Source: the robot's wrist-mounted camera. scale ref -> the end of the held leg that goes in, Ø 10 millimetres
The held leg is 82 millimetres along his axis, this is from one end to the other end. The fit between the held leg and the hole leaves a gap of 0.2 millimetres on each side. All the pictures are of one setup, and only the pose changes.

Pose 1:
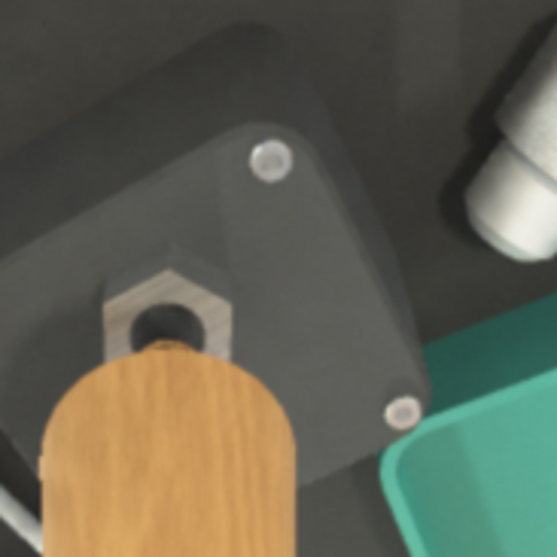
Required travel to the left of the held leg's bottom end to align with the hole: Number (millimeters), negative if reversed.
0.0
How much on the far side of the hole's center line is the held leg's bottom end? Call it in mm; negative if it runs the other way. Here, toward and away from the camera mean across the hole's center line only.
0.0

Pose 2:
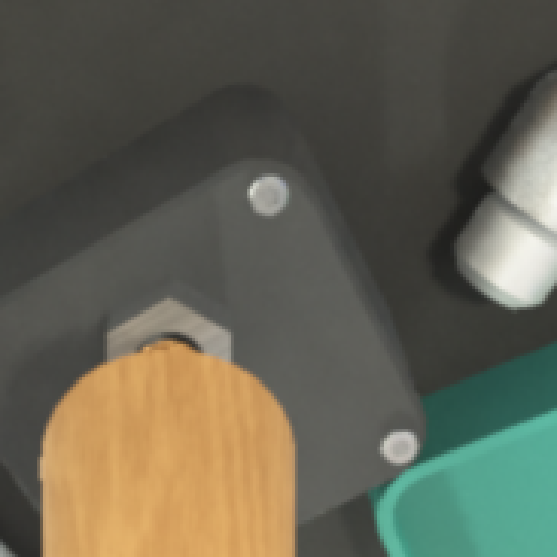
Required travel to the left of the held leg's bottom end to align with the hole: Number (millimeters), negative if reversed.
-0.2
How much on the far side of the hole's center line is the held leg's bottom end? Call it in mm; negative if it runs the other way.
-4.1

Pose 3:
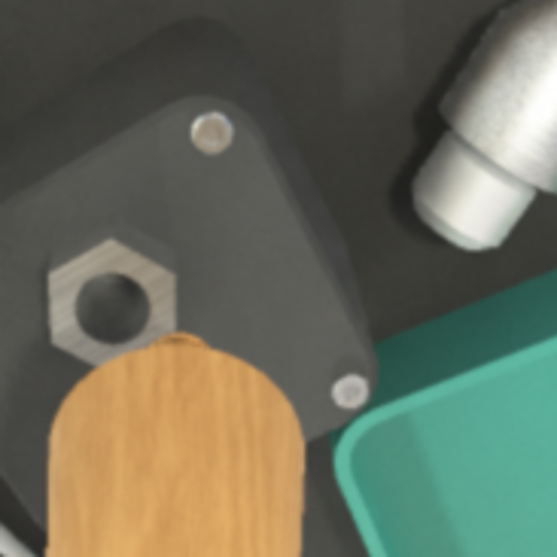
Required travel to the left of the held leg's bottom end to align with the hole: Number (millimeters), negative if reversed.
9.0
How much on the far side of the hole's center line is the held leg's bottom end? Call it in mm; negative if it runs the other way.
1.2

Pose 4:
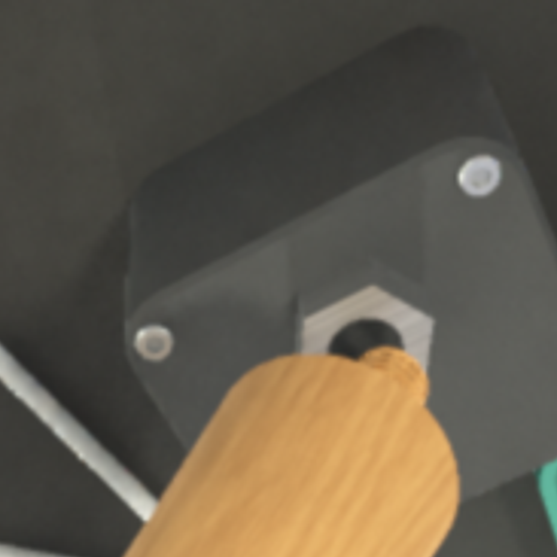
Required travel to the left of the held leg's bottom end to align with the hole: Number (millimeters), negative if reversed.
2.6
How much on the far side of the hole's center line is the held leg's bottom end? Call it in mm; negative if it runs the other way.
-2.8

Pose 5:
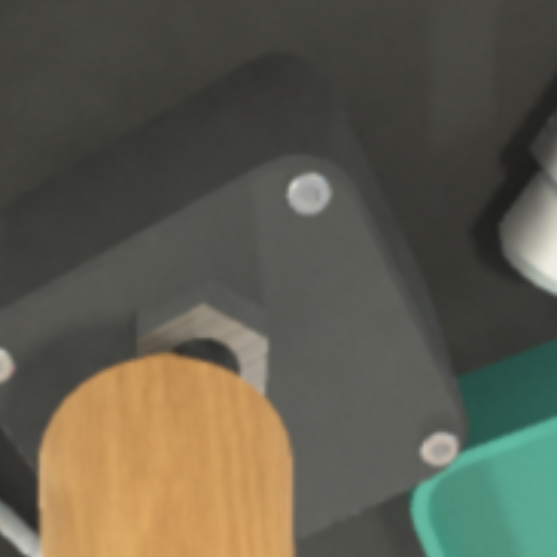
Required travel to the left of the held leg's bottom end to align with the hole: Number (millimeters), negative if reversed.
-5.0
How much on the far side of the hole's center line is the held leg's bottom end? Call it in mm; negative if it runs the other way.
0.3

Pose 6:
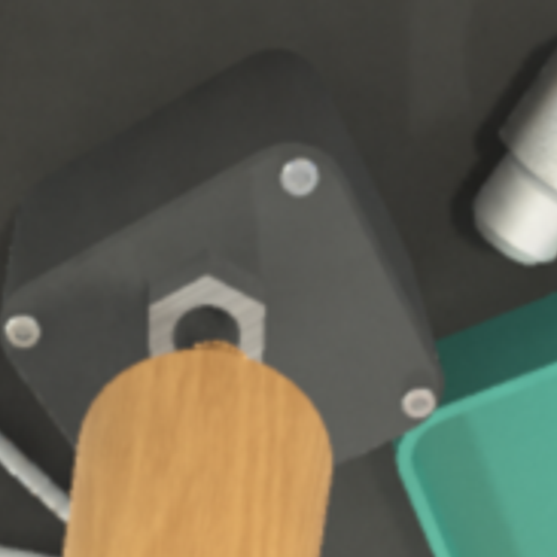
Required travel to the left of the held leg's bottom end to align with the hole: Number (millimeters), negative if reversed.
1.2
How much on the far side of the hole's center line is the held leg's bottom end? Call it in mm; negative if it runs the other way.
-10.5

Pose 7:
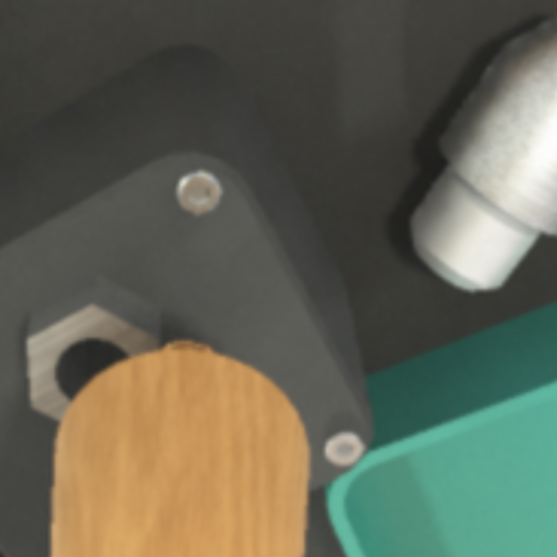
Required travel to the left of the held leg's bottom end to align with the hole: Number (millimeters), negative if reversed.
12.0
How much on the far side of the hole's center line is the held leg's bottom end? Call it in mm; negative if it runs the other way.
-0.6

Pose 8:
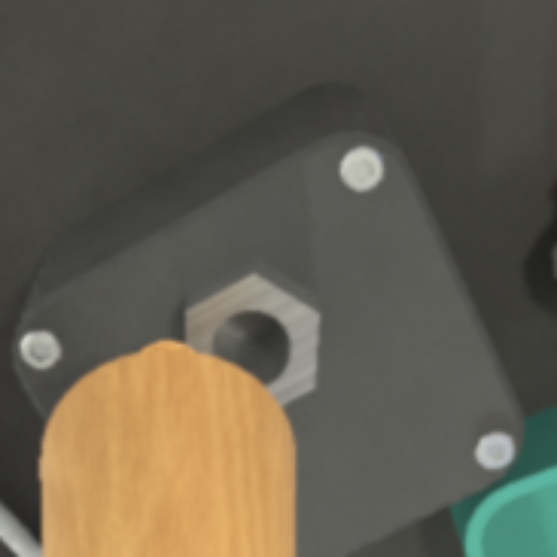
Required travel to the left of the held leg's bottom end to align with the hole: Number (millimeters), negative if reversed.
-10.7
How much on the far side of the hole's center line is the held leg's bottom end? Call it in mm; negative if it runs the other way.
3.0
